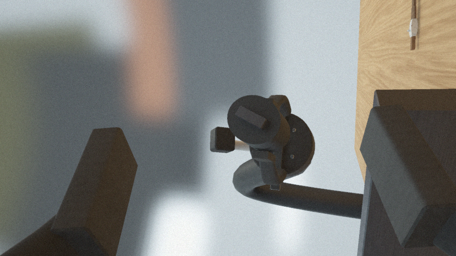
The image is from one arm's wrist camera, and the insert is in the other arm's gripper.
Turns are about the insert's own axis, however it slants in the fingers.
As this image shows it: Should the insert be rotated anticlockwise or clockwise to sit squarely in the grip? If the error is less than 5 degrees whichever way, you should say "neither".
anticlockwise
